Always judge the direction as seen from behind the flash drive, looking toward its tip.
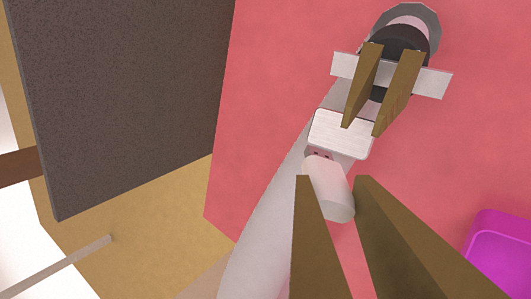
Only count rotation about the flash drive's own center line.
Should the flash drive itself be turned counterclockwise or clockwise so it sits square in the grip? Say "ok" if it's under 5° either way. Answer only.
Counterclockwise
